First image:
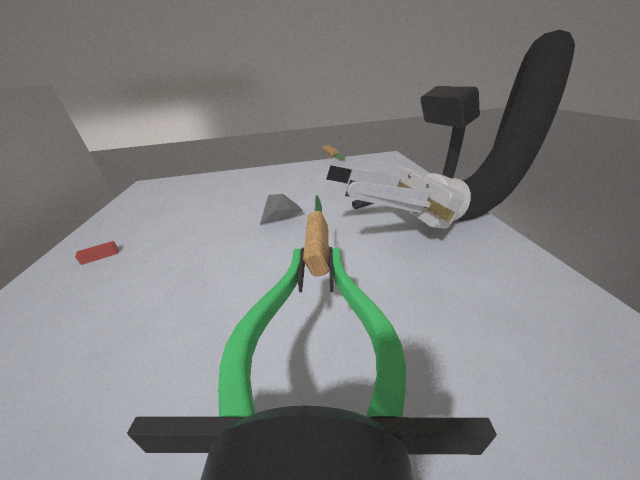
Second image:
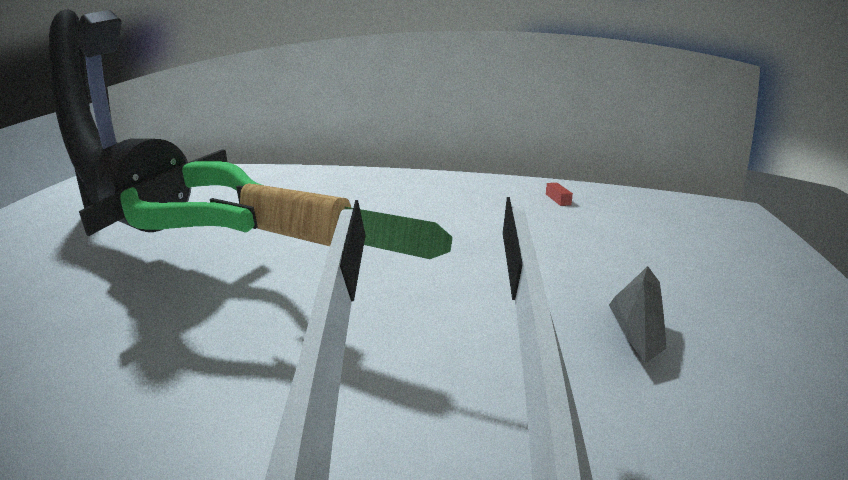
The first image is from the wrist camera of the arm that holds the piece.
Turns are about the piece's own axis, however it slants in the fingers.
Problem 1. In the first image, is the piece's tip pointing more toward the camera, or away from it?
away
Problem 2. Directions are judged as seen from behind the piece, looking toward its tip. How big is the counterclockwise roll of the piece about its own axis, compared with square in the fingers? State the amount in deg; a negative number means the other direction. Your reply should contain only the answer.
+21
